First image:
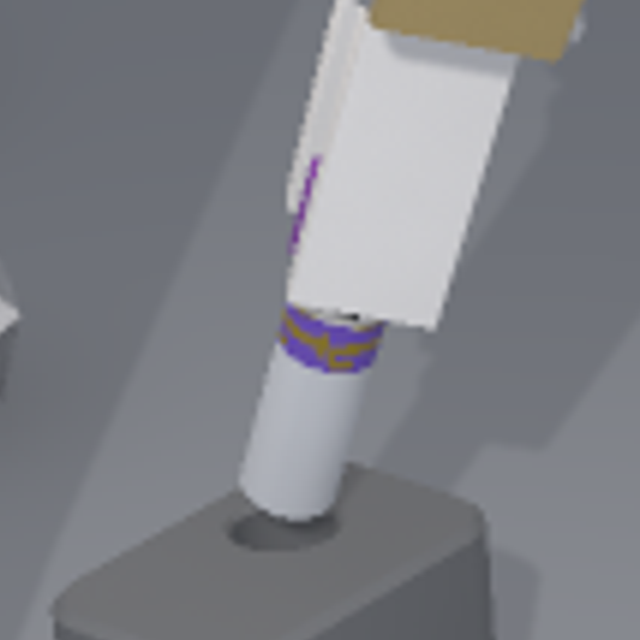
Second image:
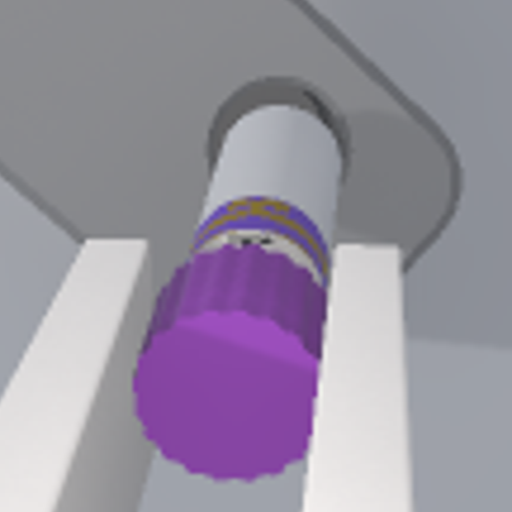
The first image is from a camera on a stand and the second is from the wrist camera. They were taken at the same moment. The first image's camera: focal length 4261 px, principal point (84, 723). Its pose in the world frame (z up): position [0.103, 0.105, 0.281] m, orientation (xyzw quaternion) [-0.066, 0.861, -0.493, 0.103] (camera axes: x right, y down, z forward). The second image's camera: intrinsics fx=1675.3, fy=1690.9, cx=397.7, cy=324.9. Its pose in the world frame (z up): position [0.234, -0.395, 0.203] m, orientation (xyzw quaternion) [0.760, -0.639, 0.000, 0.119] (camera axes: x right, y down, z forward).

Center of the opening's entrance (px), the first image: (284, 523)
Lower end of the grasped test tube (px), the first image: (285, 493)
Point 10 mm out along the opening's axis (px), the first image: (277, 460)
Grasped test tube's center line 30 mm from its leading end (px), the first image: (333, 320)
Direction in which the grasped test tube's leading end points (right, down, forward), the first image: [-0.19, 0.75, 0.63]
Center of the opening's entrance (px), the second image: (279, 150)
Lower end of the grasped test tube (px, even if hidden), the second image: (281, 159)
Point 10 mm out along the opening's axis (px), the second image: (287, 157)
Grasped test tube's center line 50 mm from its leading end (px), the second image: (233, 380)
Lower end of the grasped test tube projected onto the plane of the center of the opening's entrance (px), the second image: (278, 155)
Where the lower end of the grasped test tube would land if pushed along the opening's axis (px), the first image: (288, 524)

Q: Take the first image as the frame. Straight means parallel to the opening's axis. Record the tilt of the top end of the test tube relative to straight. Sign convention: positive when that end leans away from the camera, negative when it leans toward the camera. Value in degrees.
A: -11°

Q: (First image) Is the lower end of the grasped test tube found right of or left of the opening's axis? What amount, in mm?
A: Right, 1 mm

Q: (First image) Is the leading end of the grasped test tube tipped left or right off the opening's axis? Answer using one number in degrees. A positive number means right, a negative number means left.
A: -17

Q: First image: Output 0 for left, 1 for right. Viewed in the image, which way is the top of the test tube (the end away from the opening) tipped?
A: 1
